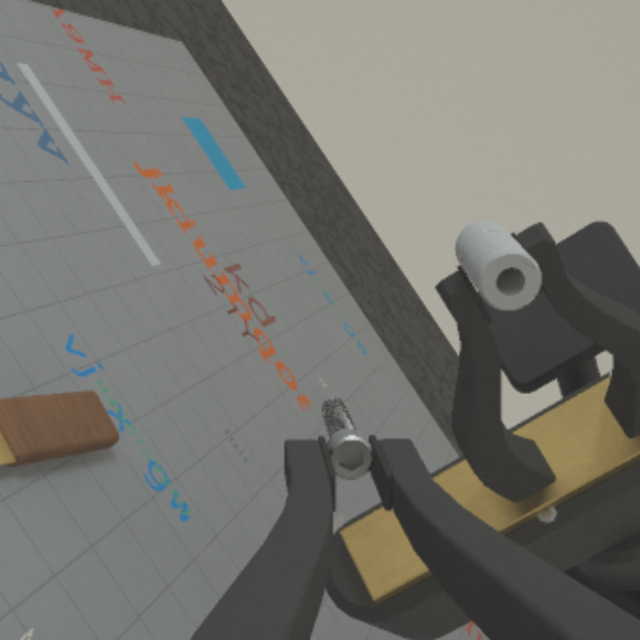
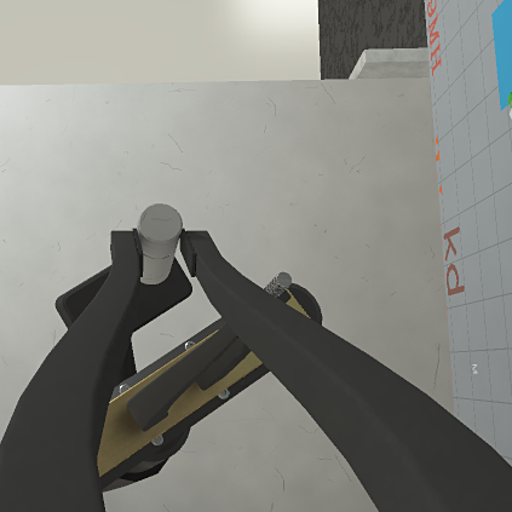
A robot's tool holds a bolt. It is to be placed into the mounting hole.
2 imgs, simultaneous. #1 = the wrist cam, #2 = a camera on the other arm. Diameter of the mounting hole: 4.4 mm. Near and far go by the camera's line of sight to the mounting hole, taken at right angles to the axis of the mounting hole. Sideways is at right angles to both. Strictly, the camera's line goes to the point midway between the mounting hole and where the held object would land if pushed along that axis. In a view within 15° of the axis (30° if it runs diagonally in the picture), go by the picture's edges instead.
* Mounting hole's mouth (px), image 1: [510, 281]
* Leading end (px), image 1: [333, 409]
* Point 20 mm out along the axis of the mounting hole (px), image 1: [541, 318]
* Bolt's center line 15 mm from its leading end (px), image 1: [343, 437]
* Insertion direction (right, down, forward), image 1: [0.01, -0.34, 0.94]
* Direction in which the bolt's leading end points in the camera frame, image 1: [-0.02, -0.26, 0.96]
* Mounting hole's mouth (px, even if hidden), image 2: [150, 266]
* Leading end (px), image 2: [284, 279]
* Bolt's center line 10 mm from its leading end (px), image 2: [271, 292]
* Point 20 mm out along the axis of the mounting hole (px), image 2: [143, 296]
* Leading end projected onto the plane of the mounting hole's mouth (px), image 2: [288, 272]
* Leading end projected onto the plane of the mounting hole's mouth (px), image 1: [332, 399]
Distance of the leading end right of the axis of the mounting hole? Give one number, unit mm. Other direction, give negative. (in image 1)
-32.1
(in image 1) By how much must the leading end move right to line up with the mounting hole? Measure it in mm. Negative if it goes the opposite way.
32.1
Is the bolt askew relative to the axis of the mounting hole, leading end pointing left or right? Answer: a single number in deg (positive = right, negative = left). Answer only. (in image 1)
-3.8
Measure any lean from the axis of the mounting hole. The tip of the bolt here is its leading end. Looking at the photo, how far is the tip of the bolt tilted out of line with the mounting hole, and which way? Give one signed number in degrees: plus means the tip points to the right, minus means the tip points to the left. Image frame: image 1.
-3.8°
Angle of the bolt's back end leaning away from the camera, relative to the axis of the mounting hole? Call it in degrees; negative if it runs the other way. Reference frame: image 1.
-3.5
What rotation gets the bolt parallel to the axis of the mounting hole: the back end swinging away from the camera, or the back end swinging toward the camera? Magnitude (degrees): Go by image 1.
Away, 3.5°
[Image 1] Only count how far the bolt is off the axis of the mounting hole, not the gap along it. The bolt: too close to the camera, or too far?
Too far
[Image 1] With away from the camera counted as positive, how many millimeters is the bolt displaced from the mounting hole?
6.1 mm
